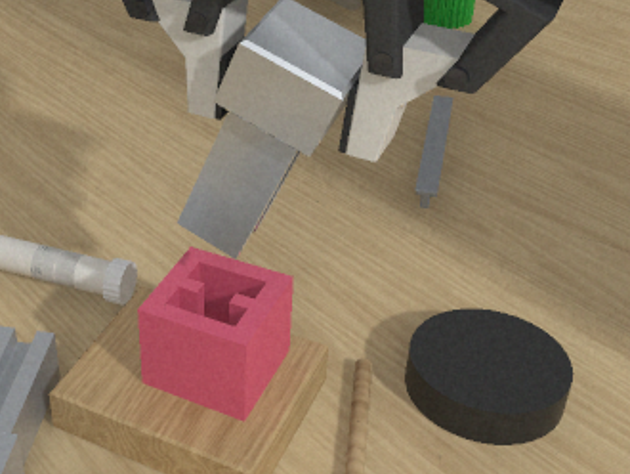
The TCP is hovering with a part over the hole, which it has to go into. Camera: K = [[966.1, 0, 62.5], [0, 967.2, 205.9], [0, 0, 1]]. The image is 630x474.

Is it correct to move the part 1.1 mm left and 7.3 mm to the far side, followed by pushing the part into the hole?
No. That move goes the wrong way. Tilt the part's upper end 19° left and 11° to the far side, pivoting on its tip. Shift the part 1.1 mm left and 7.3 mm to the near side. Then slide it straight in.
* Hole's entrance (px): (216, 292)
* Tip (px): (220, 222)
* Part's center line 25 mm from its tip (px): (253, 158)
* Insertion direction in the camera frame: [0.09, 0.82, 0.56]
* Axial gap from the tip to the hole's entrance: 18.8 mm
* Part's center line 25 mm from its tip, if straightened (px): (220, 143)
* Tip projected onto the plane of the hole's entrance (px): (220, 276)
